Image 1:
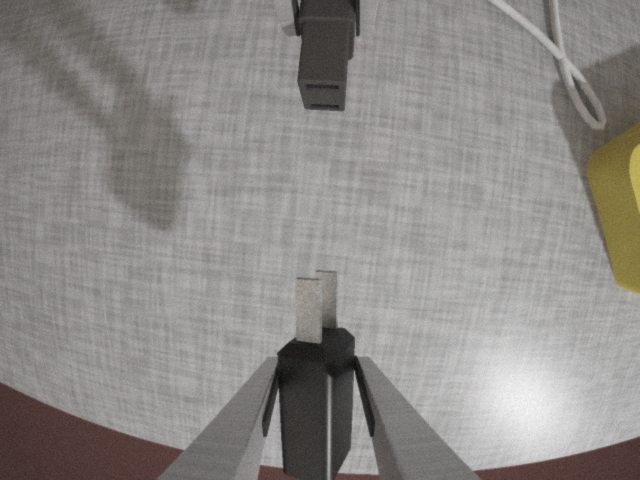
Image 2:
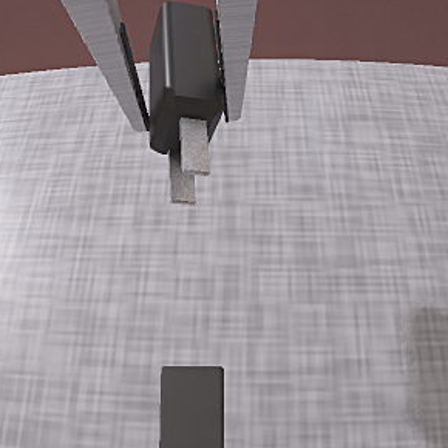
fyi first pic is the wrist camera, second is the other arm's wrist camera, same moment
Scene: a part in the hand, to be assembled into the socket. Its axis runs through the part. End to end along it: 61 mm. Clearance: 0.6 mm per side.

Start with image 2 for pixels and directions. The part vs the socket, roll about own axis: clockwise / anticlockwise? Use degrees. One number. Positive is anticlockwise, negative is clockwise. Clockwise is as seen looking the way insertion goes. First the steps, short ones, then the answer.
Across its leading end, its midline runs from [176, 188] to [202, 190]
Matched to the socket, that would run from [176, 190] to [202, 188]
So it's rolled about 18° anticlockwise
So: +18

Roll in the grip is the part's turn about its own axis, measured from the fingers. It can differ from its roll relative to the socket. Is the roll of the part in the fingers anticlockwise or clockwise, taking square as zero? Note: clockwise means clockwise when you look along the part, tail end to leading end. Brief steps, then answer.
Across its leading end, its midline runs from [176, 188] to [202, 190]
Square in the fingers, that would run from [176, 190] to [202, 187]
So it's rolled about 21° anticlockwise
So: anticlockwise

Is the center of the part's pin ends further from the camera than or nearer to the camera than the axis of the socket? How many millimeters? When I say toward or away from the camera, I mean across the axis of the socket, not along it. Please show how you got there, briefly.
Image 2: leading end at [189, 189], socket at [194, 375]
Image 1: leading end at [318, 274], socket at [323, 97]
Let g be the gap along the axis, d the offset away from image 2's camera, and s the offset to the right in image 2
s ≈ -1.7 mm
In image 2 it looks 43.2 mm out along the axis: 0.98 g - 0.19 d = 43.2
In image 1 it looks 43.2 mm out along the axis: 0.92 g + 0.39 d + 0.05 s = 43.2
Solving: g = 45.0 mm, d = 4.8 mm
So: further, 4.8 mm

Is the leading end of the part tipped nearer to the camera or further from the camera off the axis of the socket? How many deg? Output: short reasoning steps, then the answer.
Leading end at [189, 189]
50 mm back along its center line: [180, 48]
If it were straight, that would be at [192, 40]
The difference has a component of 7.7 px further from the camera
At about 2.42 px/mm, that's 7.7 / 2.42 = 3.2 mm
Its tail end leans asin(3.2 / 50) = 4° that way, so its leading end points nearer to the camera
So: nearer, 4 degrees

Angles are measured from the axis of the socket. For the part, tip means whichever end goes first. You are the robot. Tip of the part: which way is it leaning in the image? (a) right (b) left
a

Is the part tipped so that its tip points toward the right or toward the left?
Its tip points toward the right.

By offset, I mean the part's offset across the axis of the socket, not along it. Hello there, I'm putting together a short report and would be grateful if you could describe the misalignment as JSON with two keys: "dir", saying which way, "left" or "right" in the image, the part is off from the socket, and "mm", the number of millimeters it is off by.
{"dir": "left", "mm": 1.7}

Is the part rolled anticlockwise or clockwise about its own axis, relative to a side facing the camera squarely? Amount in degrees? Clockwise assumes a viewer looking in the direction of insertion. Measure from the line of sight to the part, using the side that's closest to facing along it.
anticlockwise, 17 degrees
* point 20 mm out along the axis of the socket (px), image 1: [316, 173]
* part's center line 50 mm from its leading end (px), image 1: [318, 439]
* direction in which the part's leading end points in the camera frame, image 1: [0.00, -1.00, -0.06]
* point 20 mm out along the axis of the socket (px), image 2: [195, 281]
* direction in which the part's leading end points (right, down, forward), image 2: [0.06, 0.91, -0.42]
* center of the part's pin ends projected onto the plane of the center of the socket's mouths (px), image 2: [186, 379]
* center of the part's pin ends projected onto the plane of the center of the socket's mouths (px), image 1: [331, 104]

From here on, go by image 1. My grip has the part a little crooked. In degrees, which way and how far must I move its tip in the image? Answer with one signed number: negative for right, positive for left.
-4°

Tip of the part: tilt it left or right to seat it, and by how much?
Right by 4°
